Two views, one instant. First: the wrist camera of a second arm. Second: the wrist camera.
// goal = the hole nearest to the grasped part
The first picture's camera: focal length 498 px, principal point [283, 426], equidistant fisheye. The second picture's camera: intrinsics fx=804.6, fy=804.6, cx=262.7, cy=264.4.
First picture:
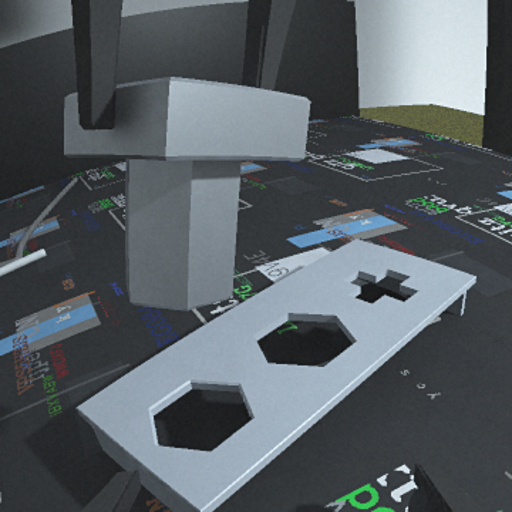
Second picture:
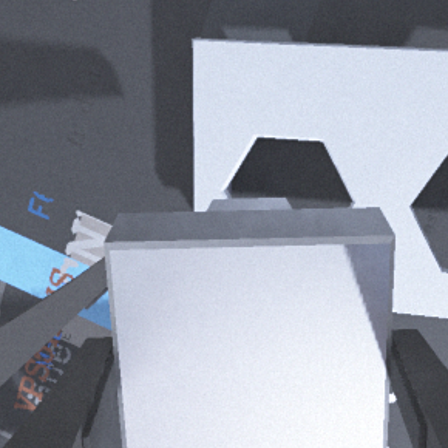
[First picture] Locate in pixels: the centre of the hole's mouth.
[199, 412]
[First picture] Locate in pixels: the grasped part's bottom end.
[177, 293]
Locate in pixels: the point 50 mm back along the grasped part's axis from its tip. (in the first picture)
[183, 117]
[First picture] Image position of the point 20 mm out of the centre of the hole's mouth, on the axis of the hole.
[187, 366]
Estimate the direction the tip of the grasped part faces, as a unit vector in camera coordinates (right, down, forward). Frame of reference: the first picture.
[-0.09, 0.84, 0.54]
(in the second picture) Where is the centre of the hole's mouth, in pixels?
[286, 196]
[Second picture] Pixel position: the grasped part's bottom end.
[250, 255]
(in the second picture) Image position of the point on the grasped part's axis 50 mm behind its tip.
[252, 351]
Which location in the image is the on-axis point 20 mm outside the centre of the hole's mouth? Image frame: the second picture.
[271, 215]
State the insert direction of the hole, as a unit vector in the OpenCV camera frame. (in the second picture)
[0.23, -0.33, 0.91]
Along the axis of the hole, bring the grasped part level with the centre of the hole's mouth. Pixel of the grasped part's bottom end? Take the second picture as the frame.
[290, 203]
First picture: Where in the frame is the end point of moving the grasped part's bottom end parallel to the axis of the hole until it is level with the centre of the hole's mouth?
[205, 413]
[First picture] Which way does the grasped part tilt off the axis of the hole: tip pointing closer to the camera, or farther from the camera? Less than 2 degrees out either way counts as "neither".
closer
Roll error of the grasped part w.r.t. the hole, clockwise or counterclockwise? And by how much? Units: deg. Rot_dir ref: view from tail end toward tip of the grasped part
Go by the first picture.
counterclockwise, 2 degrees
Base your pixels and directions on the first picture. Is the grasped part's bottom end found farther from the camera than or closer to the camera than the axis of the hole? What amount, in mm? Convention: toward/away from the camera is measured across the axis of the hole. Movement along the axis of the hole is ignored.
closer, 1 mm
